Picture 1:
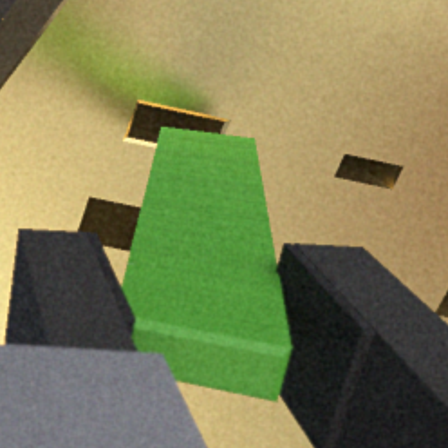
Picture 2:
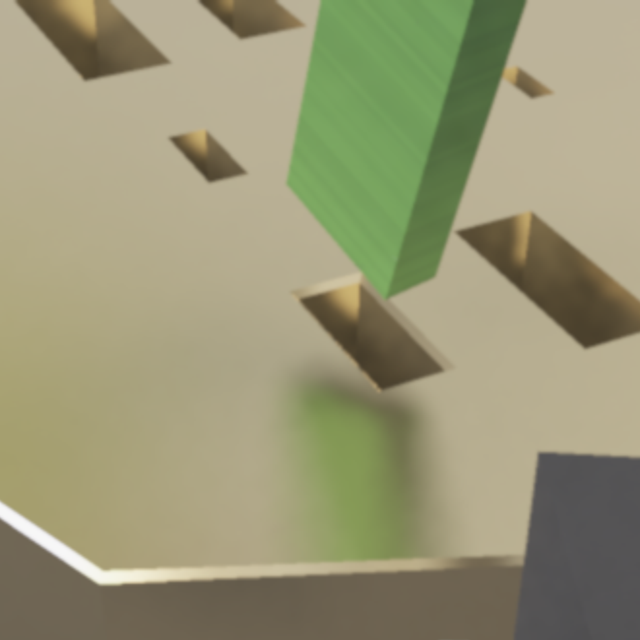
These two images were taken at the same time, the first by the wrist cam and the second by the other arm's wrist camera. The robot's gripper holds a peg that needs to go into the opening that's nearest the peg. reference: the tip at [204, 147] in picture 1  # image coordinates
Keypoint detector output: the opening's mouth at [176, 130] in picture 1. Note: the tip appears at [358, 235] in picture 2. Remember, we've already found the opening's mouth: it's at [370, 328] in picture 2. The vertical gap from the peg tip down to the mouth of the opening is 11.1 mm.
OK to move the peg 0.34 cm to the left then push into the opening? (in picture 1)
No. Tilt the peg's rear end 18° to the right and 4° toward the bottom of the picture, pivoting on its tip. Turn it 9° clockwise, as seen from its rear end. Then make that move, and push it straight in.
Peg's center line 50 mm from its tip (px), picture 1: [201, 212]
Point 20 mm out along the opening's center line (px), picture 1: [200, 157]
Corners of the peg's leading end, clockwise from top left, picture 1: [165, 130], [249, 140], [243, 164], [160, 153]
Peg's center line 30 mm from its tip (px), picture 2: [411, 29]
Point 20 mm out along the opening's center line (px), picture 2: [377, 179]
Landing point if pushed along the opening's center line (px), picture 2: [355, 314]
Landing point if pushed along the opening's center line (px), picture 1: [190, 132]

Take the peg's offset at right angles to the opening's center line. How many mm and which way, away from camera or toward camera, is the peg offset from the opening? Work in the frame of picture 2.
2.9 mm away from the camera.

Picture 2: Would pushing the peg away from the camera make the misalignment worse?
Yes

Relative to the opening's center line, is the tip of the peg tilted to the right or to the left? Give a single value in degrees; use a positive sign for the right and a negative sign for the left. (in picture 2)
-9

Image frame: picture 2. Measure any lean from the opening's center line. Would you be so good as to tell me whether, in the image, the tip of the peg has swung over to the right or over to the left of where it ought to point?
It has swung 9° over to the left.
